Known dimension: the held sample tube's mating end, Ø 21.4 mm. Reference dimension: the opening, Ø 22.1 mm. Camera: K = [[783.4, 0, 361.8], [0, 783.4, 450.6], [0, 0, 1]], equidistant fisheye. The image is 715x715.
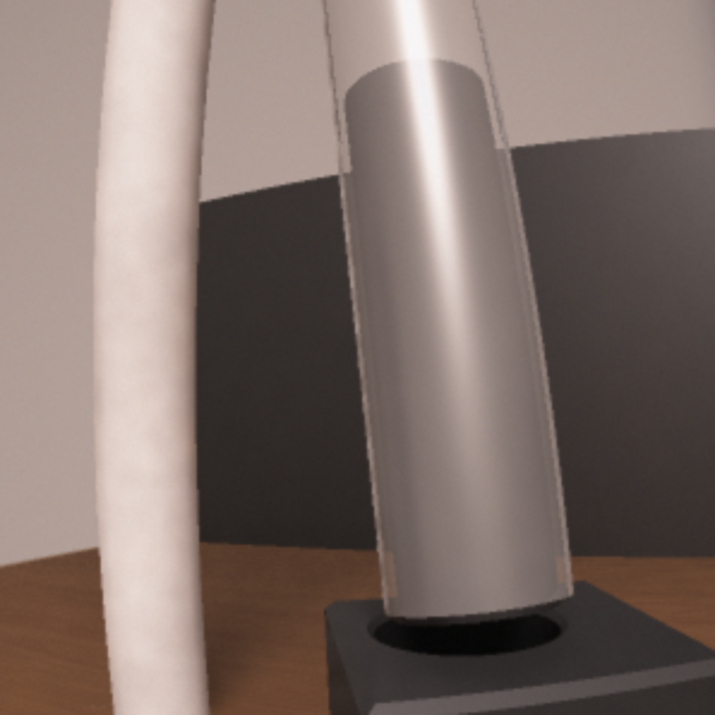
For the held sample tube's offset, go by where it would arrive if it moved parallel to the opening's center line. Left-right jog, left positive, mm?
1.5 mm
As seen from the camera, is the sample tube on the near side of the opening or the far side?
near
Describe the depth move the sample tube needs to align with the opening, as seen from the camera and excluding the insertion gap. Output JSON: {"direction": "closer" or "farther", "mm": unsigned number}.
{"direction": "farther", "mm": 3.8}
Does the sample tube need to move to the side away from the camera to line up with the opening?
Yes
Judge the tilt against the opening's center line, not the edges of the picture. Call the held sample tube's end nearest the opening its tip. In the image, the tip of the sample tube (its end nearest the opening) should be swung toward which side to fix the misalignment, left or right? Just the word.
left
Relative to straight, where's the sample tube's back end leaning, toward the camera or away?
It's leaning away from the camera.
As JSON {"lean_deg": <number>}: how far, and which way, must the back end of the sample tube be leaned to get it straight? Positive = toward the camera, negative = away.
{"lean_deg": 9.4}
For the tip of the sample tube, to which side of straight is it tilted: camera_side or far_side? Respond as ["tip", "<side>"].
["tip", "camera_side"]
